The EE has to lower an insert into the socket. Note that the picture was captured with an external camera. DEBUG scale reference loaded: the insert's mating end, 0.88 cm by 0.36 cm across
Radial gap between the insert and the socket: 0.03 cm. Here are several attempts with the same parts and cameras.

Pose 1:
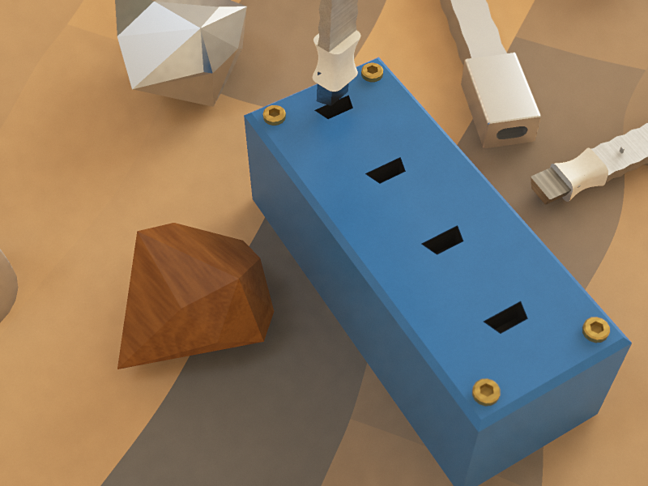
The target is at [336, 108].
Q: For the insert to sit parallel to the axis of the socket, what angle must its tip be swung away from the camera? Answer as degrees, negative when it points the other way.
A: 2
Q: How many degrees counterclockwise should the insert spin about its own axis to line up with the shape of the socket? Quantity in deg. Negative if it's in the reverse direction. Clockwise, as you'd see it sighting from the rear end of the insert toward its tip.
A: -20
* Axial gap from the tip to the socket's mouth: 1.9 mm

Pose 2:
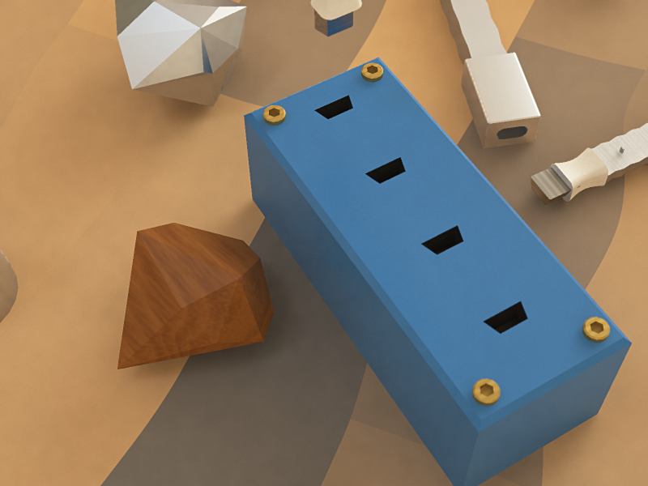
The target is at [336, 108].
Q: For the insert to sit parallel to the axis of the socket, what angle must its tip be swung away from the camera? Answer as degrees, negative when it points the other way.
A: 0
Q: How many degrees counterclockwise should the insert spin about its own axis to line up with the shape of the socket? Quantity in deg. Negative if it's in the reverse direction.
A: 0
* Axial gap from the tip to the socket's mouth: 25.7 mm

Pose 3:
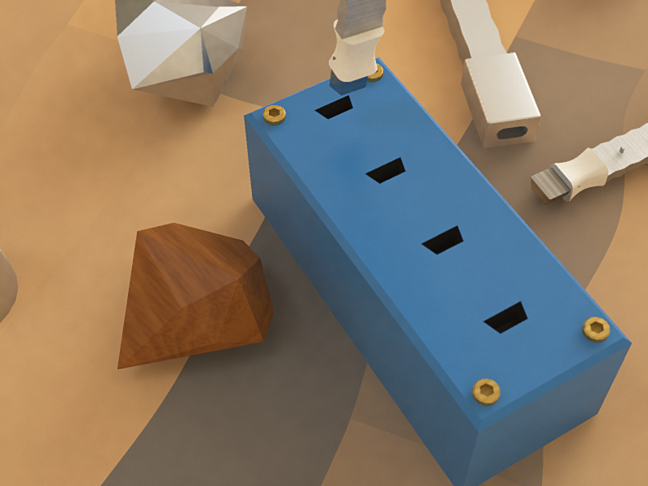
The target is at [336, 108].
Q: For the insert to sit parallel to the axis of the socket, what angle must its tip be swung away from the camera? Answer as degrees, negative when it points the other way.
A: -1
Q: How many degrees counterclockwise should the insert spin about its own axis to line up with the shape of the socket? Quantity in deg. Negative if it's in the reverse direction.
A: 3
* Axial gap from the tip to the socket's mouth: 11.9 mm

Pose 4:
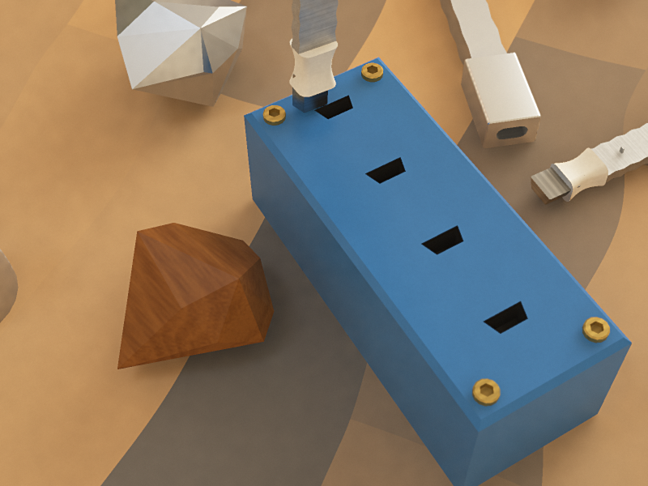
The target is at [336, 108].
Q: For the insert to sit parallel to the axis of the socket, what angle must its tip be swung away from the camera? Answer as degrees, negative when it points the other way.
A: 6
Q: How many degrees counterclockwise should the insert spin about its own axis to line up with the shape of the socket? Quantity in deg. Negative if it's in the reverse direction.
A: 0
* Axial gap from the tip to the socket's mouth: 0.6 mm

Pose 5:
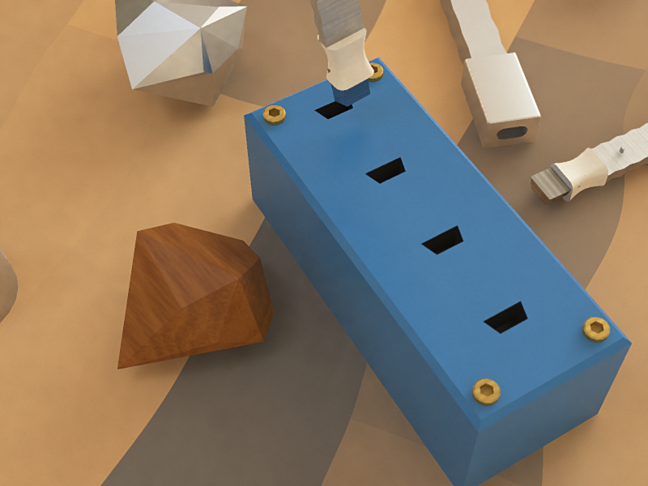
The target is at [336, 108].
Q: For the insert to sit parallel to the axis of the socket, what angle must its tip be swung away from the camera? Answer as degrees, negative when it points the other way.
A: 5
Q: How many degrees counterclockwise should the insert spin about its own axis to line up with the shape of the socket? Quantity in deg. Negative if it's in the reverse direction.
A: -1
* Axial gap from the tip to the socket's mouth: 7.3 mm

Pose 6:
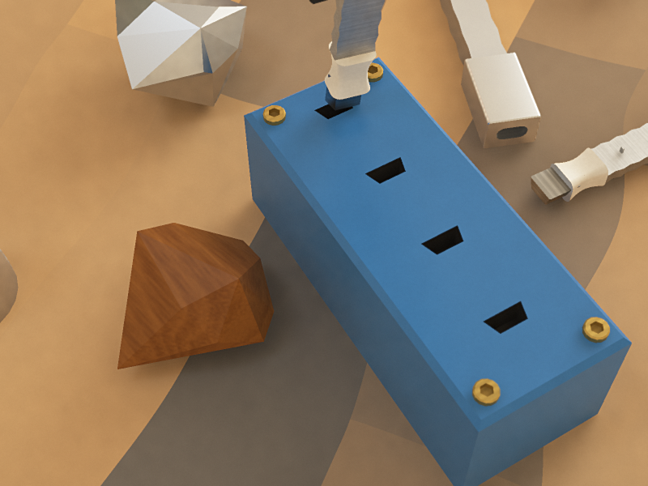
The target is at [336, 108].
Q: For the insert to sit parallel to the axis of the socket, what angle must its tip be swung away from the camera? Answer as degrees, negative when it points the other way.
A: -4
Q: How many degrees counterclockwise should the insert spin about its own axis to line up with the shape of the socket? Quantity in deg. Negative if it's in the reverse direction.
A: 10
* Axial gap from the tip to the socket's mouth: 0.5 mm

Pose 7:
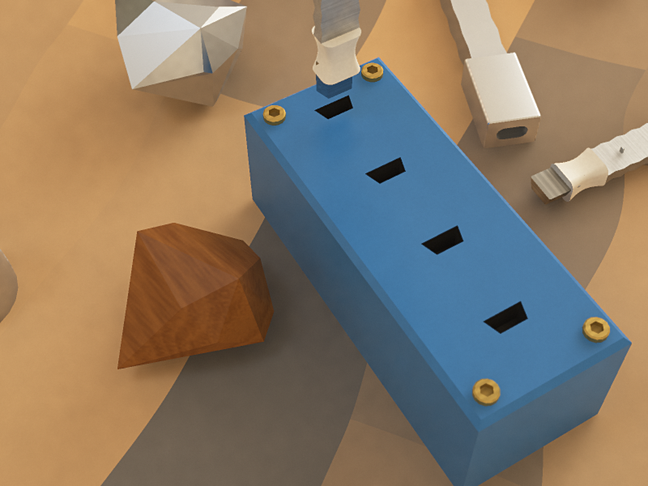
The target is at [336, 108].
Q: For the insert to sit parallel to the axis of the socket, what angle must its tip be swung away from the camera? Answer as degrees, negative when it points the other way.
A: 0
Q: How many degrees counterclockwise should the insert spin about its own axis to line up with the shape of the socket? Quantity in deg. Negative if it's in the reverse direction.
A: 0
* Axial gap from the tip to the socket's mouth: 6.5 mm

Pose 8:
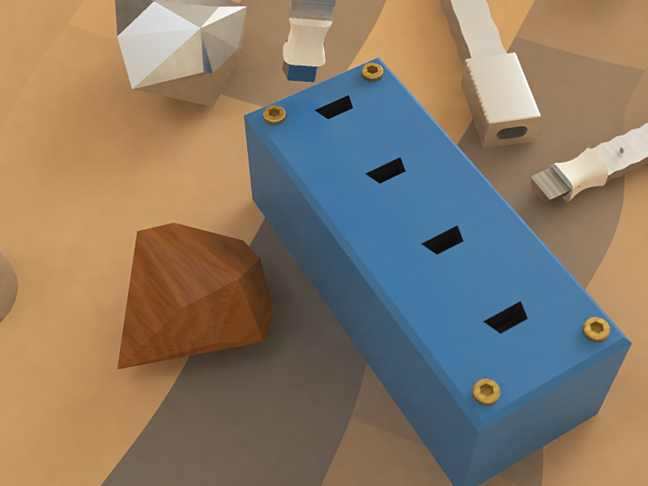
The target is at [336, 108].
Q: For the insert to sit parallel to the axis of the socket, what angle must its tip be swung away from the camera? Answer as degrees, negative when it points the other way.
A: 5
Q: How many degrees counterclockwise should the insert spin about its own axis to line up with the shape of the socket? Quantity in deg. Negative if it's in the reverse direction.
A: 28
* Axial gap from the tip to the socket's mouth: 5.1 mm
